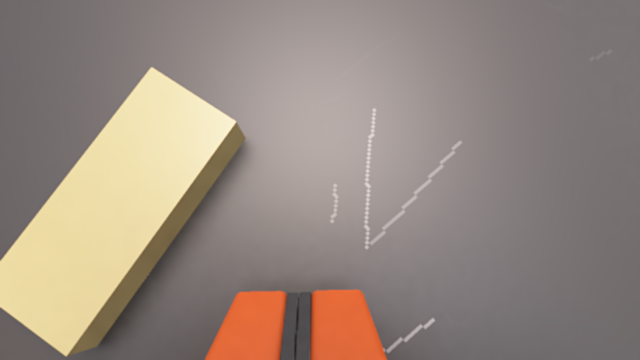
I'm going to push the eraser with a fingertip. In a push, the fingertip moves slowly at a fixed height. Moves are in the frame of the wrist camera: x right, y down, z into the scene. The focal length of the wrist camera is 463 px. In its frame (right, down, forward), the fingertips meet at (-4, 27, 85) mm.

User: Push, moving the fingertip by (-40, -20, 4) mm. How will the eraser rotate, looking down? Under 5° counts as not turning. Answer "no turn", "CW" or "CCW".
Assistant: CW

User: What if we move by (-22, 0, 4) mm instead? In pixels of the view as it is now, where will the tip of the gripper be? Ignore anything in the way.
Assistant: (189, 321)
